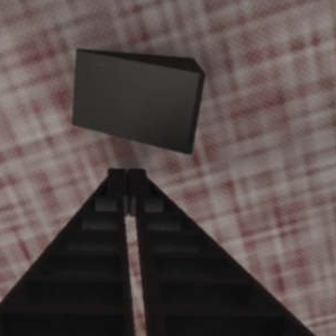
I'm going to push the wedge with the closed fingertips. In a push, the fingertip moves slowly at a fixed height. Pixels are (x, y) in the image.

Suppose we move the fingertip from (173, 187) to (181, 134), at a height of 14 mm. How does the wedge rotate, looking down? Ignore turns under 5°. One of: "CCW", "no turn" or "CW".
CCW
